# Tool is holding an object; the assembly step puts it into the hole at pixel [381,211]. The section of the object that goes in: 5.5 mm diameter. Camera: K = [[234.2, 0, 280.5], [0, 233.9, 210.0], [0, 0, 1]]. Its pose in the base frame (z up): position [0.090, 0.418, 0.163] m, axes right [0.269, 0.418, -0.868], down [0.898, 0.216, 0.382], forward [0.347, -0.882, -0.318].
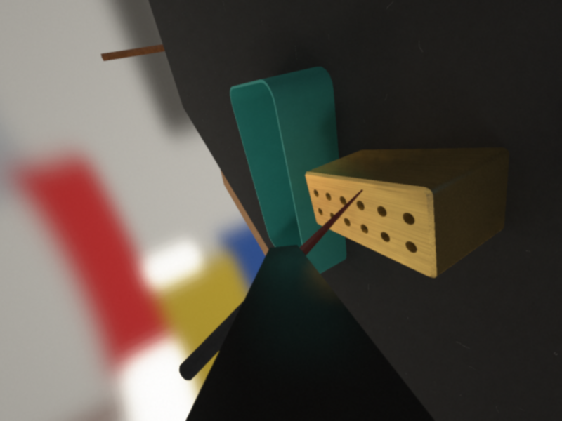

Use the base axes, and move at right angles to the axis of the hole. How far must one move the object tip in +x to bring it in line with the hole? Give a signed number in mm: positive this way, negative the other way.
15
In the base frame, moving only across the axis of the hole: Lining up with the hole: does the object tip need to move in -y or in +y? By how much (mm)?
+y, 8 mm
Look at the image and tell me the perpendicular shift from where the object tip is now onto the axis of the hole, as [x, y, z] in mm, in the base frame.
[14.6, 7.9, 0.0]
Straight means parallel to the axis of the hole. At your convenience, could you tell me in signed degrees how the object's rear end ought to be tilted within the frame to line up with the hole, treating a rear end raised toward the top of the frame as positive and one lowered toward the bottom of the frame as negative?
+18°
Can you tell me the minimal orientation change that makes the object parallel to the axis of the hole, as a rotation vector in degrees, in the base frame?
[6, -17, 0]
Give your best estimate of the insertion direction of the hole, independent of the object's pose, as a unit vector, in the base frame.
[0.00, 0.00, -1.00]
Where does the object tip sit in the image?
[362, 190]
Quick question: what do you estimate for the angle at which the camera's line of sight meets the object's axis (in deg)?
56 degrees
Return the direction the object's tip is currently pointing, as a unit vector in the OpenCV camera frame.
[0.70, -0.65, 0.30]
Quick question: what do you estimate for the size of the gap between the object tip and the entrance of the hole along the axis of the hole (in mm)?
5 mm
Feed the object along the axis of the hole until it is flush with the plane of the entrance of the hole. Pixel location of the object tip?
[368, 187]
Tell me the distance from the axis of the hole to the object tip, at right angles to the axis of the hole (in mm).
17 mm
